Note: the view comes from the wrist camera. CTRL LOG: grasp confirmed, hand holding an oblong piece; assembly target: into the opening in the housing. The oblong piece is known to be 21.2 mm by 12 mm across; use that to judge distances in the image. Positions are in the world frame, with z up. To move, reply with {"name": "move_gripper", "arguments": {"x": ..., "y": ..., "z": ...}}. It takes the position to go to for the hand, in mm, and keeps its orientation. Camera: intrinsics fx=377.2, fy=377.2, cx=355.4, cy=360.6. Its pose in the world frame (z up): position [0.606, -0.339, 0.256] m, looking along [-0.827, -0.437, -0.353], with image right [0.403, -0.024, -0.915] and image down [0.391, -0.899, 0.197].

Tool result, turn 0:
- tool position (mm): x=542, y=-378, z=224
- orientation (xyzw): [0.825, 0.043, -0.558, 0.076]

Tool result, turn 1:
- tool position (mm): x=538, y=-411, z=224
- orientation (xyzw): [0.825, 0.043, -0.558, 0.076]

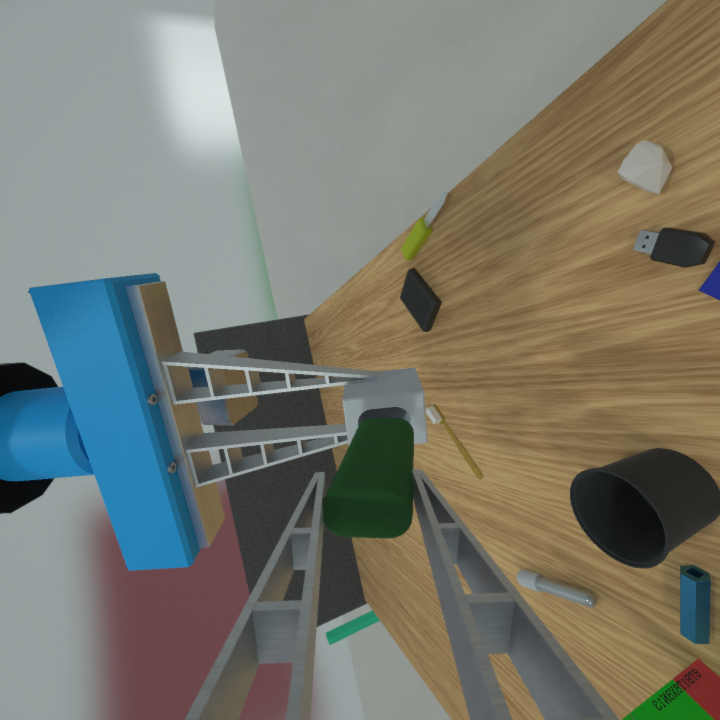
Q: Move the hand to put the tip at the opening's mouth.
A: {"name": "move_gripper", "arguments": {"x": 525, "y": -416, "z": 217}}
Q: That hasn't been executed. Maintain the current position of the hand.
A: {"name": "move_gripper", "arguments": {"x": 538, "y": -411, "z": 224}}
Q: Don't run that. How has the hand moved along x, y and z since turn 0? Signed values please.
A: x=-4, y=-33, z=0
